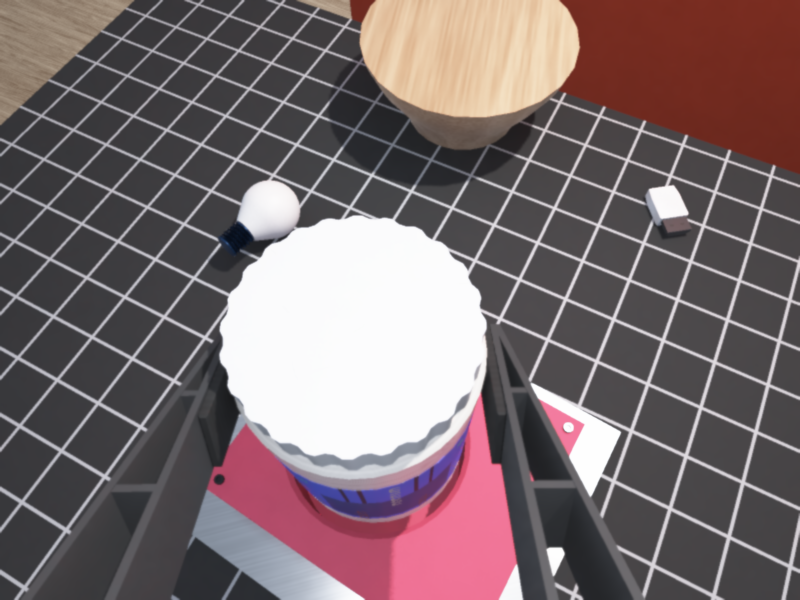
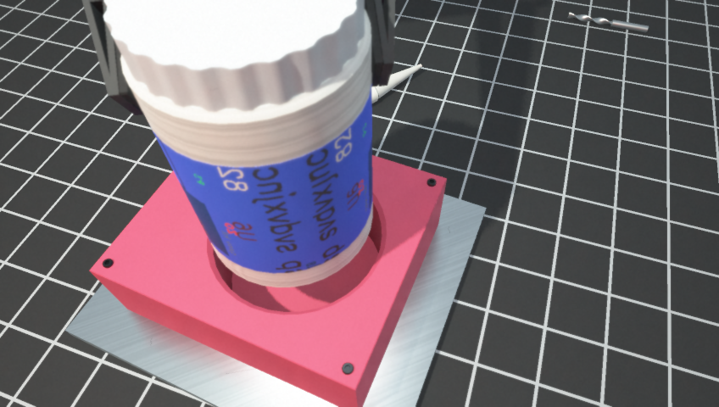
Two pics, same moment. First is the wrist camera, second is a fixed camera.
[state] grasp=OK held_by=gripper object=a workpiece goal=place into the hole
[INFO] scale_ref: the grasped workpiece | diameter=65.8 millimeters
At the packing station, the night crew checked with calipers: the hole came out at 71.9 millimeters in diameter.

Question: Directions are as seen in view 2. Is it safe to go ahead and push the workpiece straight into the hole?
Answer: Yes. It's lined up and straight, so slide it straight in.
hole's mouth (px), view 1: [376, 439]
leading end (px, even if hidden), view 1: [377, 433]
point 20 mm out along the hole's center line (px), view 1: [373, 426]
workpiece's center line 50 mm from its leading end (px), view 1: [368, 392]
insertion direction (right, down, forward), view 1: [0.01, 0.44, 0.90]
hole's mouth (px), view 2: [297, 230]
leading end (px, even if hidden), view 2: [291, 216]
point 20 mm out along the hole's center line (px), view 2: [290, 202]
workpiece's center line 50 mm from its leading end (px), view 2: [270, 129]
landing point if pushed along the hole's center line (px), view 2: [295, 229]
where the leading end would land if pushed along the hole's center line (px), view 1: [378, 440]
